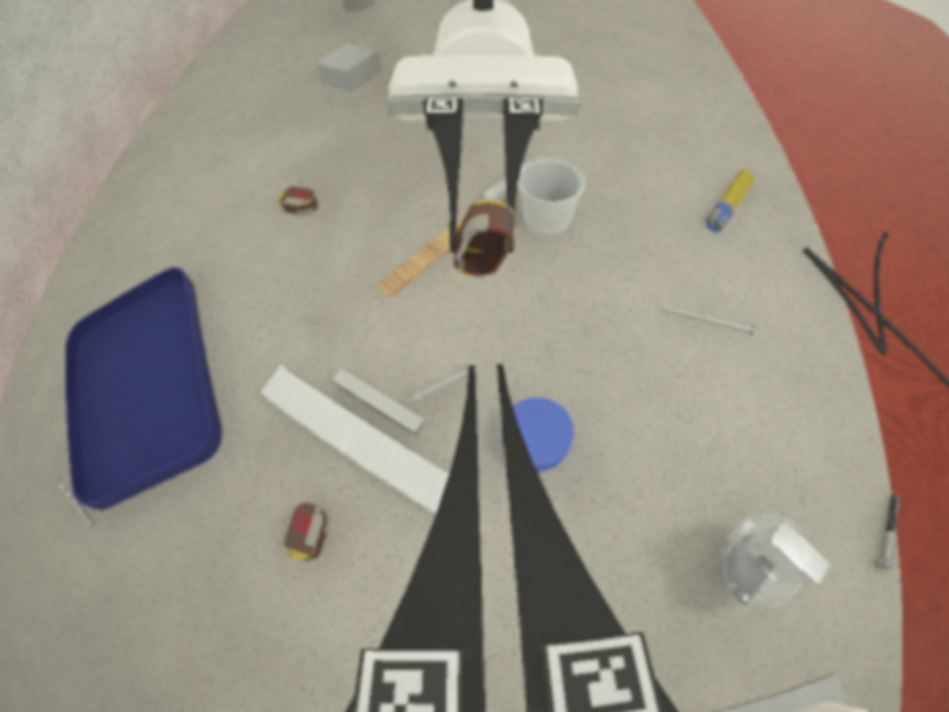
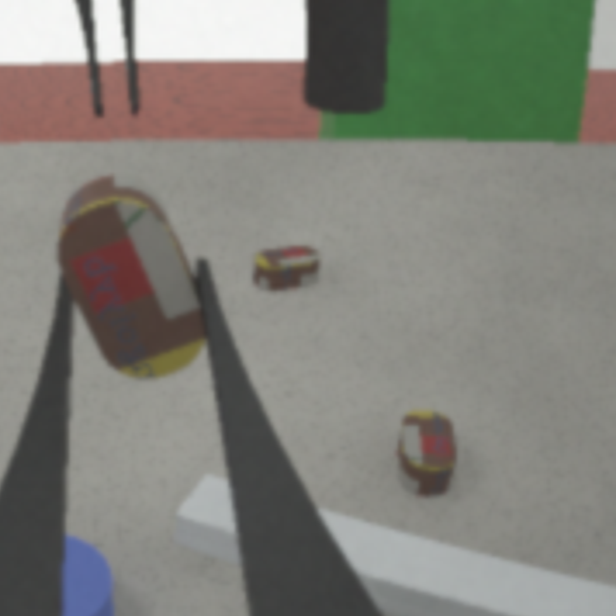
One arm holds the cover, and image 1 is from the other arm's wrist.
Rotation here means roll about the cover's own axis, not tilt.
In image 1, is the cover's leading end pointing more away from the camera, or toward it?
Toward
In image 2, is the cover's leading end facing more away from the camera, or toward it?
Away
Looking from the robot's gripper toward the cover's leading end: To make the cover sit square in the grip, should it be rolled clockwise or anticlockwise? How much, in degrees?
Clockwise, 19 degrees
